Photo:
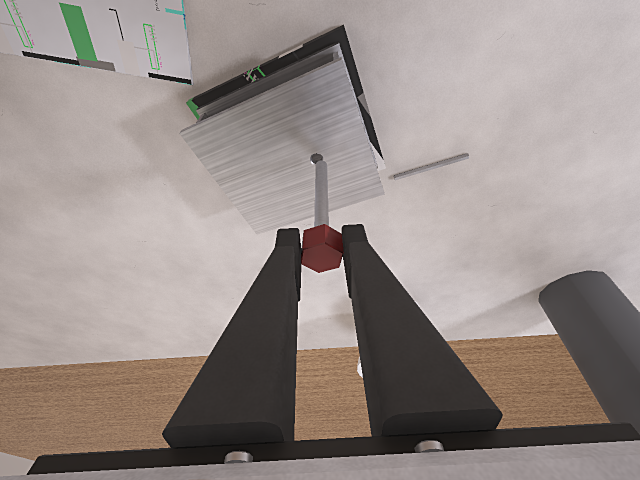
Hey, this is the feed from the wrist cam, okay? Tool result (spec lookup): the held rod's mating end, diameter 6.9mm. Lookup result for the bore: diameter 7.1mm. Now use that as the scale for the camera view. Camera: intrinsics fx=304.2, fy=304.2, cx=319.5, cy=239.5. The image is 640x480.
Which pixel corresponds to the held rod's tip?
(321, 165)
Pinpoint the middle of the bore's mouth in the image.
(316, 159)
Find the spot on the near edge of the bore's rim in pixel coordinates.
(316, 154)
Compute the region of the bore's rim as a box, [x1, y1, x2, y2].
[311, 154, 322, 164]
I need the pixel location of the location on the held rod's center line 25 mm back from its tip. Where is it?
(321, 190)
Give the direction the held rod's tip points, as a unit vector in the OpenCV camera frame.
[0.00, -0.70, 0.71]
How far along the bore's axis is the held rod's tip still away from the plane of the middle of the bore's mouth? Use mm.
11.6 mm
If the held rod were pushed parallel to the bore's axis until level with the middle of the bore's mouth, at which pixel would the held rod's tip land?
(321, 155)
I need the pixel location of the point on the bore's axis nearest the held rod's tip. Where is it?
(316, 169)
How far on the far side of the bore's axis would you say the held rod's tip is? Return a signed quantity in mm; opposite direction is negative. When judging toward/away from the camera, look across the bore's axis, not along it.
-2.5
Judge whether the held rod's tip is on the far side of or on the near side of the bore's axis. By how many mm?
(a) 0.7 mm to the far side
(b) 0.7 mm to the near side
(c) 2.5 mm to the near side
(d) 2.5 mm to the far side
c
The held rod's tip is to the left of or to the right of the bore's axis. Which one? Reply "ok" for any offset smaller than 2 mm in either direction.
right
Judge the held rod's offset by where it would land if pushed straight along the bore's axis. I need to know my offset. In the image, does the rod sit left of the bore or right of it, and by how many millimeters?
Right of it, 2.9 mm
